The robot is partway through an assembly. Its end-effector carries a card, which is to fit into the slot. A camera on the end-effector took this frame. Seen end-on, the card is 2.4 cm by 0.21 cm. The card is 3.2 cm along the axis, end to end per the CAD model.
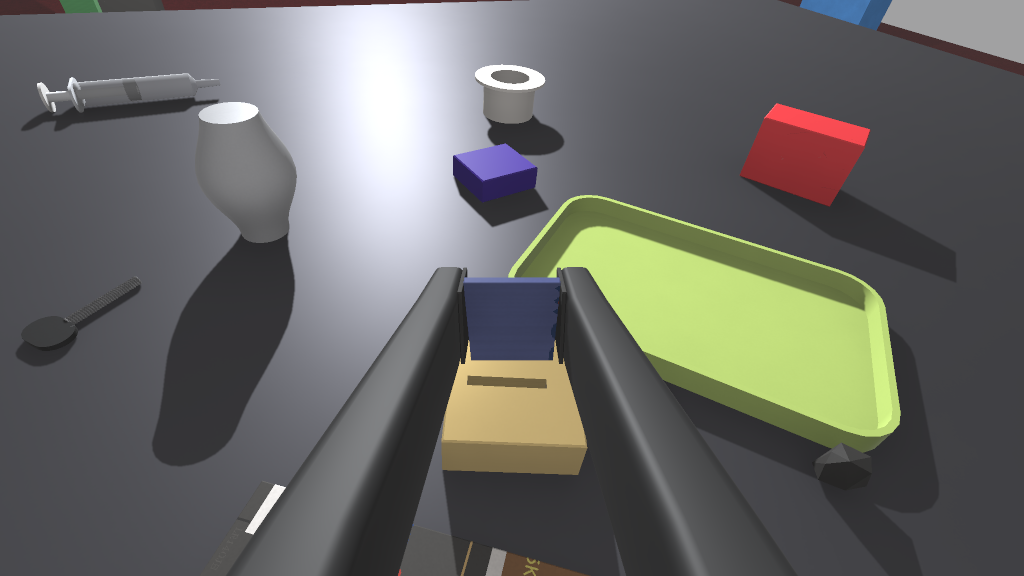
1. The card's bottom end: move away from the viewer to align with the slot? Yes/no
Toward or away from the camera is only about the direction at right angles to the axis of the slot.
Yes
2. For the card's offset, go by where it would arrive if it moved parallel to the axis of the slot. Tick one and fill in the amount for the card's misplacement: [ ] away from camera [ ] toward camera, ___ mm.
Toward camera, 3.1 mm
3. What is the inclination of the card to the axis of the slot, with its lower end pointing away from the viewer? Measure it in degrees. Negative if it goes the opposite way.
4
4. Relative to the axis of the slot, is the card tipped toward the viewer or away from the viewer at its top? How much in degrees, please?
4 deg toward
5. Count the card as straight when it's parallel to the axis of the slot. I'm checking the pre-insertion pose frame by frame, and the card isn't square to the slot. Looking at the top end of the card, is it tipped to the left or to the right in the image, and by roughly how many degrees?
To the left, about 4°
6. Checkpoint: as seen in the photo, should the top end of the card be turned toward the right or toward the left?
right
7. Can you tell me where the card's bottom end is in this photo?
(512, 357)
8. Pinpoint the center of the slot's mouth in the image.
(507, 382)
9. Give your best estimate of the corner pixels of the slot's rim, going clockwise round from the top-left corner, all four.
(467, 375), (546, 379), (547, 388), (466, 385)
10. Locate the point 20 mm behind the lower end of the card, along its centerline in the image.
(512, 312)
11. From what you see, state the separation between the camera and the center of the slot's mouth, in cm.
16.0 cm
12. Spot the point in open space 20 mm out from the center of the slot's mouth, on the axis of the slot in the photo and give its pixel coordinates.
(511, 340)
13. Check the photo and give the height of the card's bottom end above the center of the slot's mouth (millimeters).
16.0
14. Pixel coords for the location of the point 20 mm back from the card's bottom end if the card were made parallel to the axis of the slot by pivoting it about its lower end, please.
(517, 309)
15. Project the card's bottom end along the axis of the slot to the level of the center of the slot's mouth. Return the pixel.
(508, 390)
